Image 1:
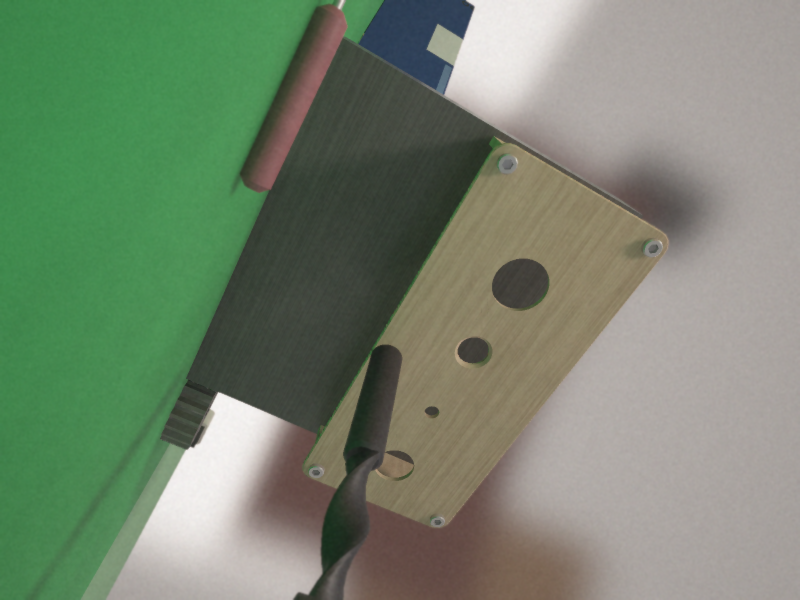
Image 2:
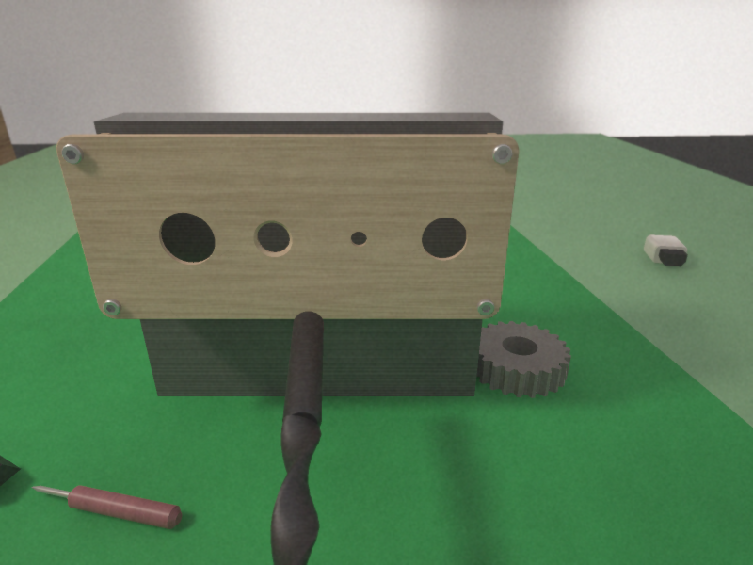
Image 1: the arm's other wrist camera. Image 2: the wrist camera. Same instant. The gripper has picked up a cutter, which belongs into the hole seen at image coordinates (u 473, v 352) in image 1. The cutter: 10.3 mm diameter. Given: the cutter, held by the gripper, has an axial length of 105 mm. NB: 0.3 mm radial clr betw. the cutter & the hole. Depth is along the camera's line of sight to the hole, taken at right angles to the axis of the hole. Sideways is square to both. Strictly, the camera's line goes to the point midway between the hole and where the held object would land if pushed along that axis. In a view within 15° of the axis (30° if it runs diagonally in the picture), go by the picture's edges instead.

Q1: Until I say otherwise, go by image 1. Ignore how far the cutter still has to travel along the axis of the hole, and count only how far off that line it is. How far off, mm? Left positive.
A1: 28.9 mm
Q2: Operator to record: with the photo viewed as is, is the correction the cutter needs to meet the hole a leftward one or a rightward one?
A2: Rightward
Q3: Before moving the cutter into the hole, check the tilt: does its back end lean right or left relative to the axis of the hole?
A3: left
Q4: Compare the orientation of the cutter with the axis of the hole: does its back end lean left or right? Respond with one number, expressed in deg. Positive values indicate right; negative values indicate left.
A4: -6
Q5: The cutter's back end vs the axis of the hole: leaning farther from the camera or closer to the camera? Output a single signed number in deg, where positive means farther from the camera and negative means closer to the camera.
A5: 1
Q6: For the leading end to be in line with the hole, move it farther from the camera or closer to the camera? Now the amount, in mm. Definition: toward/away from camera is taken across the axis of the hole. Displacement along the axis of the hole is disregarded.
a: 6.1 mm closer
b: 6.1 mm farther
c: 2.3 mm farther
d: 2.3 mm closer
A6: b
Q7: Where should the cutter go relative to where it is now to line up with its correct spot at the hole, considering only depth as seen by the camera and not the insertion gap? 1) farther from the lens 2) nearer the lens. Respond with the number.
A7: 1
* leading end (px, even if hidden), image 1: (387, 356)
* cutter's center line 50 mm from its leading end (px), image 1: (360, 467)
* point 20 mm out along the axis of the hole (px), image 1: (481, 385)
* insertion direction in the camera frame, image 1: [0.01, -0.42, 0.91]
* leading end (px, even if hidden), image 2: (308, 322)
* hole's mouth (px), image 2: (272, 239)
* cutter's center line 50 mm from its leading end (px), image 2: (301, 431)
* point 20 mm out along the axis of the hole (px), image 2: (260, 263)
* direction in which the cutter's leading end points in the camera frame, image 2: [-0.08, -0.50, 0.86]
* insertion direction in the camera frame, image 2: [0.00, -0.43, 0.90]
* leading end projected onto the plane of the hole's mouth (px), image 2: (311, 311)
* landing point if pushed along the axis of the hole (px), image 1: (387, 344)
